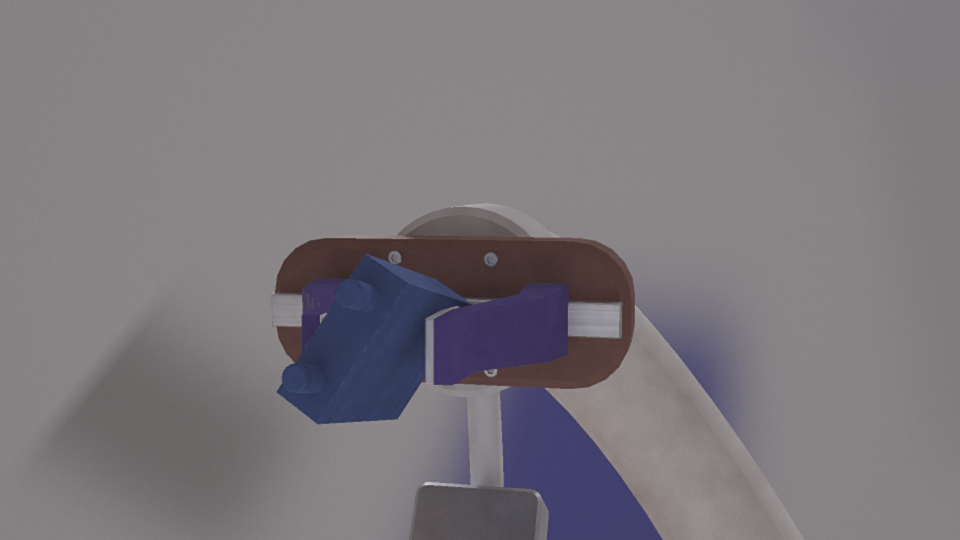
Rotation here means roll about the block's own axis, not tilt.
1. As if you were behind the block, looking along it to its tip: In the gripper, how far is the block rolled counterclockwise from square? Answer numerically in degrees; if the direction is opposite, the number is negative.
32
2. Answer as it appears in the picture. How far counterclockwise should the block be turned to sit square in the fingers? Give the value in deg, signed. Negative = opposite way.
32
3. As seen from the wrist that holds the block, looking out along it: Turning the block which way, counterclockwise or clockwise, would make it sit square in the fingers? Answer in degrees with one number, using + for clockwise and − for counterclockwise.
32
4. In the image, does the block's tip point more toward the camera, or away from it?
toward
